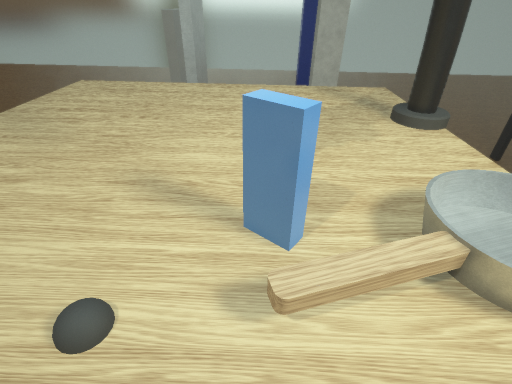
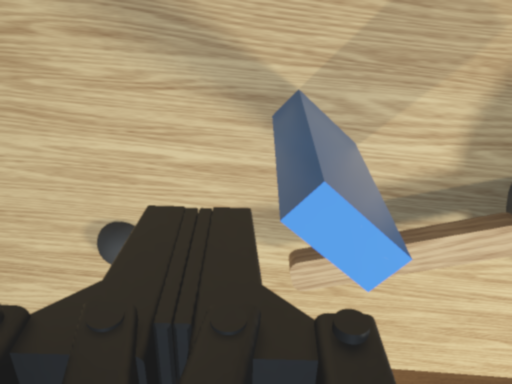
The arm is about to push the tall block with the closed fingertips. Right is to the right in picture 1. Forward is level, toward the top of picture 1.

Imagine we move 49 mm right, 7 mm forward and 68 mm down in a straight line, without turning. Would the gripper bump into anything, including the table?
No
